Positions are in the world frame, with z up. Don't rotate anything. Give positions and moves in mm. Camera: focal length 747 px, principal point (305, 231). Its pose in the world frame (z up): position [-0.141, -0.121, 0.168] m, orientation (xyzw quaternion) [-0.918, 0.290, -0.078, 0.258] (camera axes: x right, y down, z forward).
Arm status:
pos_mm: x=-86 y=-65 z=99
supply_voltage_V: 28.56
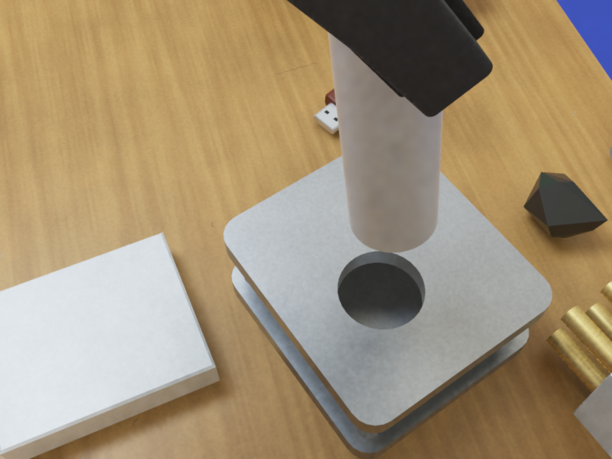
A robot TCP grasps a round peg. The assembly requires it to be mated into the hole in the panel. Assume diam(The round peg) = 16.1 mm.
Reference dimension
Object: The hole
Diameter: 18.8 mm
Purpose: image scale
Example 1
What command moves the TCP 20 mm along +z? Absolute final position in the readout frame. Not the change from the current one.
x=-86 y=-65 z=119
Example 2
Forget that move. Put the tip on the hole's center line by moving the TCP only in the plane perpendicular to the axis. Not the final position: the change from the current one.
x=0 y=0 z=0
